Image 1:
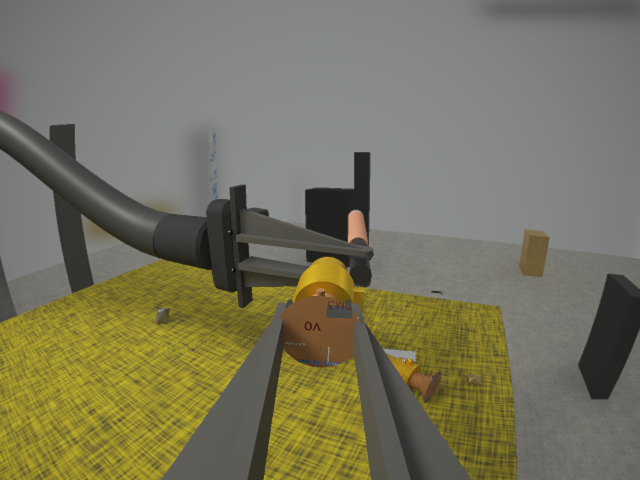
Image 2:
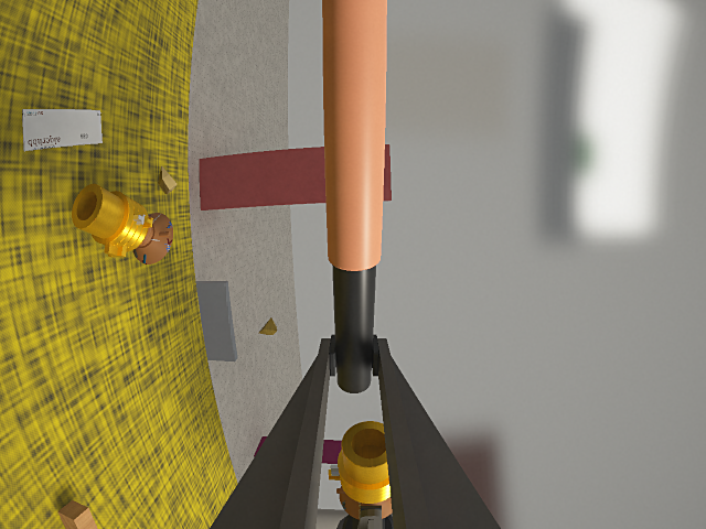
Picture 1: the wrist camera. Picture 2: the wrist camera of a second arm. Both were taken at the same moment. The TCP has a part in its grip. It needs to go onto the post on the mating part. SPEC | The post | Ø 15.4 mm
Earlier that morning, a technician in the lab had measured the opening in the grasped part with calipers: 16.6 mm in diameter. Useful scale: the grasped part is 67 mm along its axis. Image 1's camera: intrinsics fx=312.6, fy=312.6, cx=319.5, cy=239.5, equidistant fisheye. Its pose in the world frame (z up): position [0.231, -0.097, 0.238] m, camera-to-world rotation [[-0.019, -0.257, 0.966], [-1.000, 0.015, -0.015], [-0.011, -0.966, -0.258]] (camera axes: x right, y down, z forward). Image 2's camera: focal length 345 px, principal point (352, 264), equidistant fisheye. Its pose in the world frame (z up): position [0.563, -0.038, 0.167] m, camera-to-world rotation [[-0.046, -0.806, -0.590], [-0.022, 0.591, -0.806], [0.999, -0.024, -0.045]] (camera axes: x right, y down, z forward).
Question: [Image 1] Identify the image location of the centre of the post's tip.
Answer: (360, 274)
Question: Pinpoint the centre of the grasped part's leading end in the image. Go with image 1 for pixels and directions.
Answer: (328, 276)
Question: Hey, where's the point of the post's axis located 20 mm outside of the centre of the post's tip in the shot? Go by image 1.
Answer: (361, 287)
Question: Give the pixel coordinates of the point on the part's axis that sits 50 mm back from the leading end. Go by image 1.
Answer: (322, 315)
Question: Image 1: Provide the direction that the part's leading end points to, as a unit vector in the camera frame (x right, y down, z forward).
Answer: [0.08, -0.26, 0.96]
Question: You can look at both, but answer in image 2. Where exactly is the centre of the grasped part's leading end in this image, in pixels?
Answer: (369, 443)
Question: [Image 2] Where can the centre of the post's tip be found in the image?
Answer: (354, 380)
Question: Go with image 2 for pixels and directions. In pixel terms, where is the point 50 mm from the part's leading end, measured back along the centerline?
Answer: (369, 484)
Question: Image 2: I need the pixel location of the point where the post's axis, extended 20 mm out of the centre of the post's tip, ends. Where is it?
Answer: (353, 406)
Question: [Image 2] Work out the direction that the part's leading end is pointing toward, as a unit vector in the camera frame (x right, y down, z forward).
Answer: [-0.04, -0.86, -0.51]
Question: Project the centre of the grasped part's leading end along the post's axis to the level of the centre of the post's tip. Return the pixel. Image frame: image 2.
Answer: (371, 418)
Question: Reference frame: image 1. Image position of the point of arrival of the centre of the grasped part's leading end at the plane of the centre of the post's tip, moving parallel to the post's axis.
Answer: (330, 264)
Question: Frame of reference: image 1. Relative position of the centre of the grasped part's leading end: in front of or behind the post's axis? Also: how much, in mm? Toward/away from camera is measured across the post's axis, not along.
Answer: in front, 7 mm
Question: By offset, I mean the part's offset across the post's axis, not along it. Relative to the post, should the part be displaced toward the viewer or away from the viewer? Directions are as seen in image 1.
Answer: Away from the viewer
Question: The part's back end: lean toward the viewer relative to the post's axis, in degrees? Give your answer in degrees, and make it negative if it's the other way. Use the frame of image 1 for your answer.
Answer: 2
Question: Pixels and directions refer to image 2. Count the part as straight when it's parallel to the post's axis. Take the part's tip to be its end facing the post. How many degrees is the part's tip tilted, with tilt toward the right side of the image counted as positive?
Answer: -2°
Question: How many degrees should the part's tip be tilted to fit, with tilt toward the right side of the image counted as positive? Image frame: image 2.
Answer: 2°
